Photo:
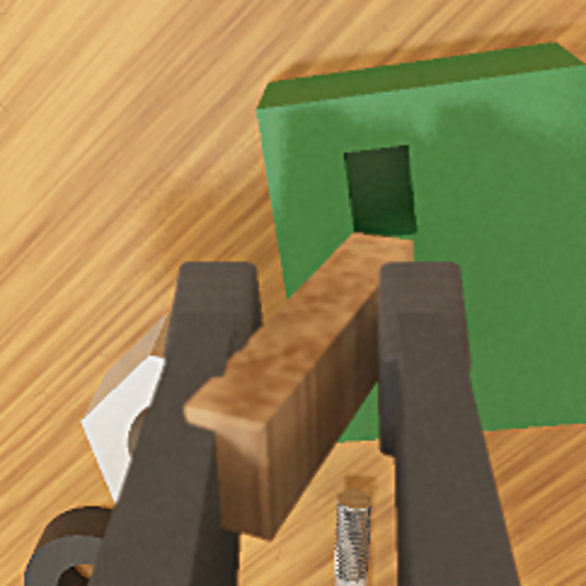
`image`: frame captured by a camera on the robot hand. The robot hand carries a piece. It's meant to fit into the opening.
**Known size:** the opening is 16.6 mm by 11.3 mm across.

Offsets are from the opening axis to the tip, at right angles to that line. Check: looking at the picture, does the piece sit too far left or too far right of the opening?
Too far left
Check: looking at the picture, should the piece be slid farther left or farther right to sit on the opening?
Farther right
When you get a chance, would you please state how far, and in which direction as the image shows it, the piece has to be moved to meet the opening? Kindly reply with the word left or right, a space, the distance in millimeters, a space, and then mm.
right 0.7 mm
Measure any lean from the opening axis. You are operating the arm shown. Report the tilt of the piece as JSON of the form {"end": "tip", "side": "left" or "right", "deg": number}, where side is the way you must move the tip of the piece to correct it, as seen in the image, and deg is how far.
{"end": "tip", "side": "left", "deg": 20.2}
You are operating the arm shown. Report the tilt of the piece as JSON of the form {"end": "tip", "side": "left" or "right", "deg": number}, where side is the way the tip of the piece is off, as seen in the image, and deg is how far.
{"end": "tip", "side": "right", "deg": 20.2}
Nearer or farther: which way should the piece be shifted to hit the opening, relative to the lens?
Nearer
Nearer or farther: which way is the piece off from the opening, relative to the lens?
Farther
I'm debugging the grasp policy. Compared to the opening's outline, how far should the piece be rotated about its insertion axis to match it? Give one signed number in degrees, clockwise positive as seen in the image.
-6.8°
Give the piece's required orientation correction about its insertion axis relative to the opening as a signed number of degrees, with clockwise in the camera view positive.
-6.8°
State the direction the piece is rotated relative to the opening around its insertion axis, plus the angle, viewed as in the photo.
clockwise, 6.8°
